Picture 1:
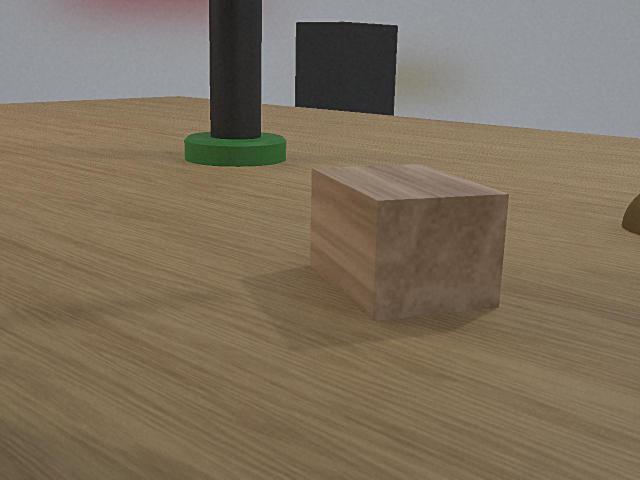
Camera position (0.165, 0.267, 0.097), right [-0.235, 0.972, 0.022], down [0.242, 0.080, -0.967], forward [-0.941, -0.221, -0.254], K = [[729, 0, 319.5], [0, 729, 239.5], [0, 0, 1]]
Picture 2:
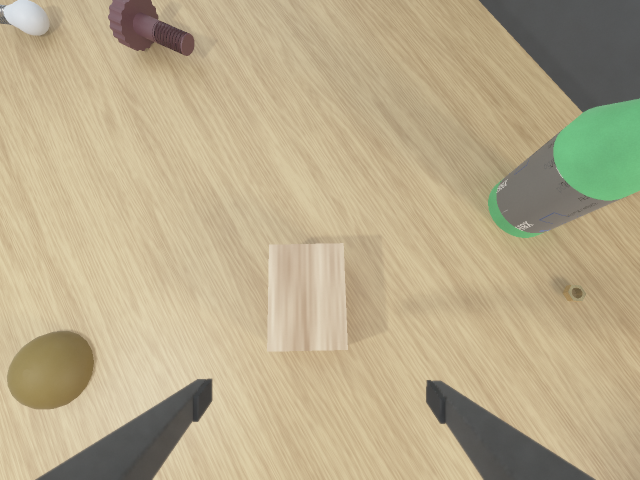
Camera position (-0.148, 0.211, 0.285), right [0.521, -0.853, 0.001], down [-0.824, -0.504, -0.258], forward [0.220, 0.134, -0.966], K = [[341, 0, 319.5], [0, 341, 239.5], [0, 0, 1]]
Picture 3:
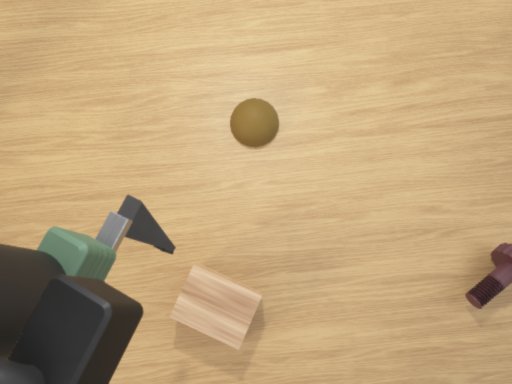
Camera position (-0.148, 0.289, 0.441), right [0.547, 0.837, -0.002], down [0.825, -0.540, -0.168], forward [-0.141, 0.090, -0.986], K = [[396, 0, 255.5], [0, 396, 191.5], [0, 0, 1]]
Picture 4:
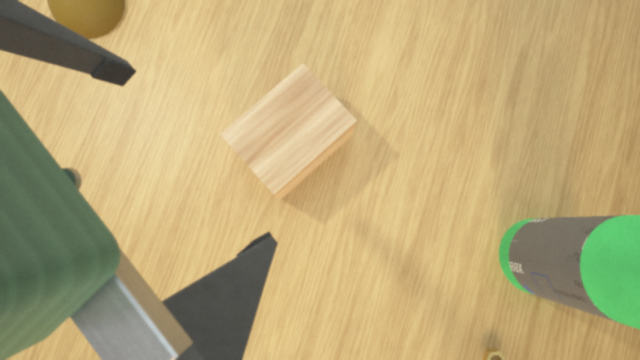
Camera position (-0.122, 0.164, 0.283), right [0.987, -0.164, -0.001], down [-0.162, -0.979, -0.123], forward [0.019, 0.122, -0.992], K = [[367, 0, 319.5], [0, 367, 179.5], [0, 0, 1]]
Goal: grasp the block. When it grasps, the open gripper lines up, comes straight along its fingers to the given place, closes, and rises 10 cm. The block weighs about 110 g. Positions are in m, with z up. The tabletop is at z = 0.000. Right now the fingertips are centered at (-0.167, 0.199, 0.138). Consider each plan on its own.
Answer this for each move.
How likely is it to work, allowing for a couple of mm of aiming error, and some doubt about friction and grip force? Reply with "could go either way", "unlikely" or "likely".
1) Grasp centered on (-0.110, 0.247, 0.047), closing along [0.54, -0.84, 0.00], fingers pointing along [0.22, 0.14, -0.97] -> could go either way
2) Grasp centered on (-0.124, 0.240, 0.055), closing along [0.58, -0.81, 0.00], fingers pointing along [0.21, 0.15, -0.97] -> unlikely
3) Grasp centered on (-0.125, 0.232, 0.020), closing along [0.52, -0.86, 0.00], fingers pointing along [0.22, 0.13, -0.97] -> likely
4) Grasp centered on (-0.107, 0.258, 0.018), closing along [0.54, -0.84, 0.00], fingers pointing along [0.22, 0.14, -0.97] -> likely
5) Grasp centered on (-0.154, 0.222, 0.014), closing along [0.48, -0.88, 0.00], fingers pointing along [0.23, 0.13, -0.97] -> likely
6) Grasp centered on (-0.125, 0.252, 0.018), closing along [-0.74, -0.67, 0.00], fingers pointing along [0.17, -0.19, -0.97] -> unlikely
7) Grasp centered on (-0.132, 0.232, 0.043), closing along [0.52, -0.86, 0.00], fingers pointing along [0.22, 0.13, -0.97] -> likely
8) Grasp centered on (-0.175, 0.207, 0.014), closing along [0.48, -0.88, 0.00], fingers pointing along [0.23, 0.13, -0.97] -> unlikely
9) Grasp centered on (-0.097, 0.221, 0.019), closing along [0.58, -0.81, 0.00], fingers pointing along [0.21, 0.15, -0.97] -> unlikely
